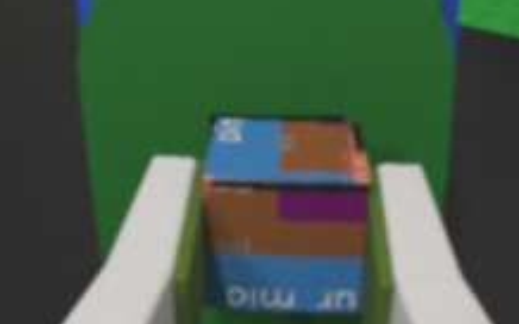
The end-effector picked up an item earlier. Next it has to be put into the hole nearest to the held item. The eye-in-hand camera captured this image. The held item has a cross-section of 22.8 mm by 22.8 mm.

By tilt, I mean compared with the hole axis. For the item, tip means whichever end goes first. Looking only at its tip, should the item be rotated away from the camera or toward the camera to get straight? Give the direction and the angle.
Toward the camera, 4.1°

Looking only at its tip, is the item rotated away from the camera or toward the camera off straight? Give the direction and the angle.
Away from the camera, 4.1°

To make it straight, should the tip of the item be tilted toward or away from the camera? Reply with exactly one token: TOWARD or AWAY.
TOWARD

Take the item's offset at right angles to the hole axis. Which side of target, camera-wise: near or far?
Near.

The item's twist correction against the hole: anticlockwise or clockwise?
The twist correction is anticlockwise.

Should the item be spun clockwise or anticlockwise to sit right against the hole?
anticlockwise

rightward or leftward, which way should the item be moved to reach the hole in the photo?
leftward
